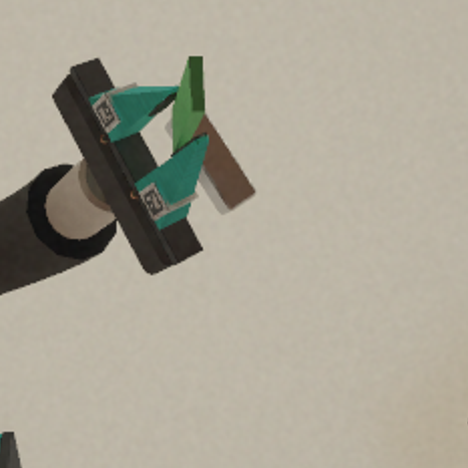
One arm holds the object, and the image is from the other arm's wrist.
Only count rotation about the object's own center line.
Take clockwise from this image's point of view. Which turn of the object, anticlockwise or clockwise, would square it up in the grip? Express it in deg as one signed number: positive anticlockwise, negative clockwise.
26.5

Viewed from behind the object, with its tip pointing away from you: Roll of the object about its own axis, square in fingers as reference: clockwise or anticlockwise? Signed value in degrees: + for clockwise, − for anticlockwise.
-26.5
